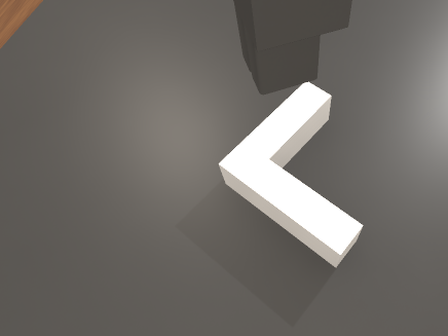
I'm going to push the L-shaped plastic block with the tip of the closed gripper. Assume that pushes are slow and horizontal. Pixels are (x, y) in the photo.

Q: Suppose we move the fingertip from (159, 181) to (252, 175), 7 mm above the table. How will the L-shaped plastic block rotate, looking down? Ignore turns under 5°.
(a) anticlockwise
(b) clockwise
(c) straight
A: c
